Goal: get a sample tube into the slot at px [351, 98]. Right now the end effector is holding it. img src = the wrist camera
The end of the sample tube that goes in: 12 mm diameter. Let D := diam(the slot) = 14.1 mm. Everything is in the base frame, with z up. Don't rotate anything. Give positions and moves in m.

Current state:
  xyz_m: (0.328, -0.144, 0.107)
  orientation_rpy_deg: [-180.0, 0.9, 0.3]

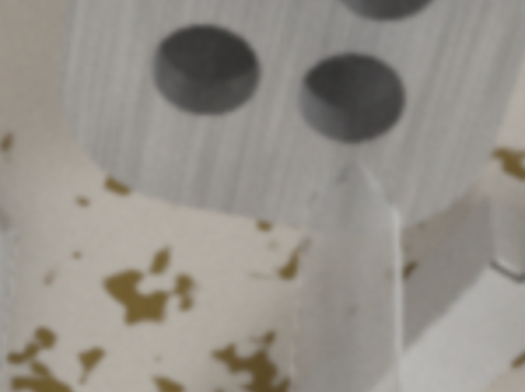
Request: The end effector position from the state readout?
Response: (0.328, -0.144, 0.107)

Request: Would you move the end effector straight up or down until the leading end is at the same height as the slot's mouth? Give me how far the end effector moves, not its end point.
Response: (0.000, 0.000, -0.003)

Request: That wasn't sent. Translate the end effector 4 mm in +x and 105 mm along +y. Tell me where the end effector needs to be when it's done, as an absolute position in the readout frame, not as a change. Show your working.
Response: Now at (0.328, -0.144, 0.107)
Move by (0.004, 0.105, 0.000)
x: 0.328 + 0.004 = 0.332
y: -0.144 + 0.105 = -0.039
z: 0.107 + 0.000 = 0.107
Final answer: (0.332, -0.039, 0.107)
